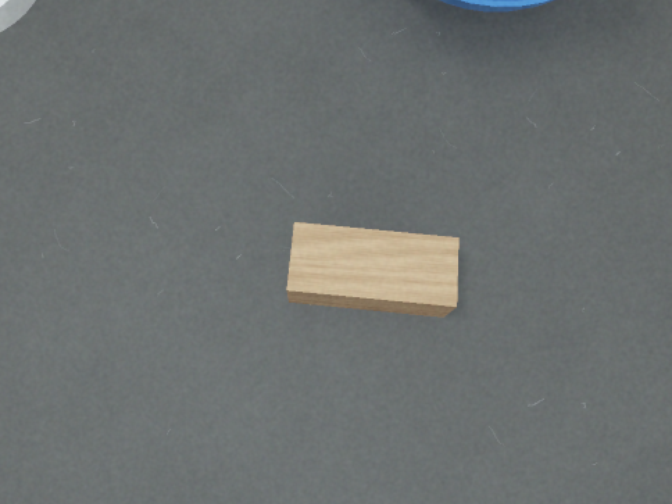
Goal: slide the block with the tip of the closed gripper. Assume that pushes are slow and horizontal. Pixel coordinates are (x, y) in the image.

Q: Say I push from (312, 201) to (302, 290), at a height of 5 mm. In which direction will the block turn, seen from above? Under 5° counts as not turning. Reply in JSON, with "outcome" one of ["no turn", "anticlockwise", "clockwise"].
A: {"outcome": "anticlockwise"}
